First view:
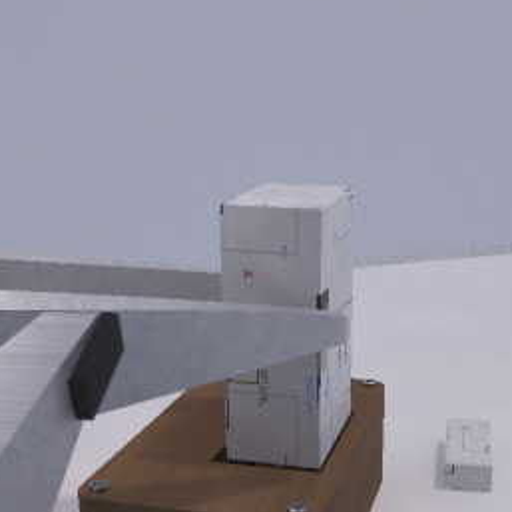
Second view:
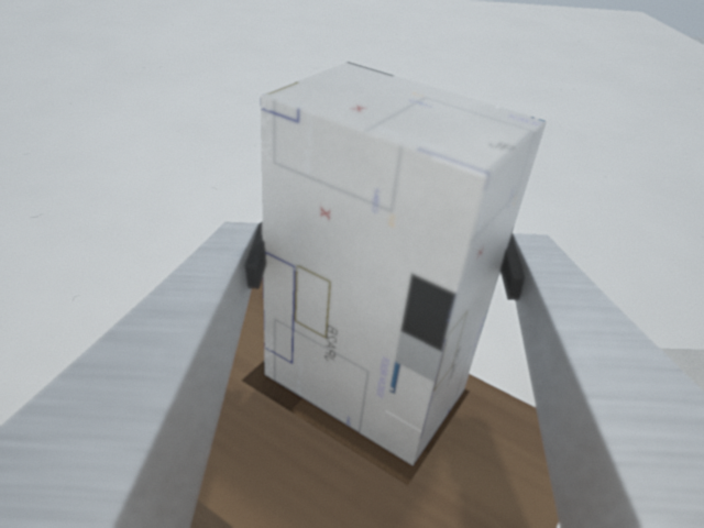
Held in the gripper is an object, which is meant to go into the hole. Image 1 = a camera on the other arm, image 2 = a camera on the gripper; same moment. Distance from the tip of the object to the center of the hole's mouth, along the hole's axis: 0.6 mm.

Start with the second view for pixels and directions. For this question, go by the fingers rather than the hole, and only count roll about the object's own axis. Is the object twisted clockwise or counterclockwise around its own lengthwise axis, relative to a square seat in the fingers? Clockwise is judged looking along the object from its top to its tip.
Clockwise

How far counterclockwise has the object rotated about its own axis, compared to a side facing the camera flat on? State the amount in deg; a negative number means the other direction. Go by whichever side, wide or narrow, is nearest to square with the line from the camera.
-27

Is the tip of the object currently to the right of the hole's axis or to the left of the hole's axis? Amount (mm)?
1.9 mm right

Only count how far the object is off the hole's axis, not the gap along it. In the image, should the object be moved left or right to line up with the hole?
Left

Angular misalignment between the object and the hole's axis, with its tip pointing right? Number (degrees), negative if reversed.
0

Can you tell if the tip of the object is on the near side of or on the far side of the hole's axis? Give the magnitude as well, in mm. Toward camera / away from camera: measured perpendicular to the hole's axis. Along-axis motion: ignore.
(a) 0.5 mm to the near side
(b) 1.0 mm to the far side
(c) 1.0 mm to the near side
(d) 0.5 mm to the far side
b

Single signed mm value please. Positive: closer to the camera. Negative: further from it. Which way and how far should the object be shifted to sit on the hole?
1.0
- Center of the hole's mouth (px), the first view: (287, 435)
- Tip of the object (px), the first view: (292, 435)
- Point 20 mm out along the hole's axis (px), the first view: (287, 369)
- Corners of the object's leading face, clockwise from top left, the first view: (269, 406), (350, 414), (319, 469), (226, 459)
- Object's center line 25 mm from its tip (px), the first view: (292, 352)
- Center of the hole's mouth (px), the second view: (356, 385)
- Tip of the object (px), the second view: (365, 382)
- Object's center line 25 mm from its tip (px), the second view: (376, 304)
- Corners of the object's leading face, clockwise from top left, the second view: (265, 374), (328, 317), (464, 389), (412, 465)
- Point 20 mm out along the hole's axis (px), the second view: (363, 325)
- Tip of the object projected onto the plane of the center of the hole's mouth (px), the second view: (364, 383)
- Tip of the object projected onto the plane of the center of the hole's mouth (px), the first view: (292, 437)

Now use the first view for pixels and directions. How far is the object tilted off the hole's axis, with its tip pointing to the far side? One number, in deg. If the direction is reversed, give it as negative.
0
